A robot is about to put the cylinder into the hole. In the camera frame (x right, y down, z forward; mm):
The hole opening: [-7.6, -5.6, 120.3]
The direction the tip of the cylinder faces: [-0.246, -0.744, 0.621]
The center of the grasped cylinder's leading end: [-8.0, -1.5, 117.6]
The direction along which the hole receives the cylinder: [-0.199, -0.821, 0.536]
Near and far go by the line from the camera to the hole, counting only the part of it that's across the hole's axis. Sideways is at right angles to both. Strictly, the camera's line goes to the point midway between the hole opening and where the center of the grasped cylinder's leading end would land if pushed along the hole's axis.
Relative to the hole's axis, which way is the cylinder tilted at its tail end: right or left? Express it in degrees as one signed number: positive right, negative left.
3.2

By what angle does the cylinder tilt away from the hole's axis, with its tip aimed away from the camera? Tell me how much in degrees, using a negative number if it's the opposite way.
6.4

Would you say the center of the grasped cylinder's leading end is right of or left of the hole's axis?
left

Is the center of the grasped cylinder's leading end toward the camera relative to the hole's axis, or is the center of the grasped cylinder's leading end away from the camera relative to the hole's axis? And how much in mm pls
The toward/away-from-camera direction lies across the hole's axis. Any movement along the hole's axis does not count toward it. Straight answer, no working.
toward, 0.1 mm
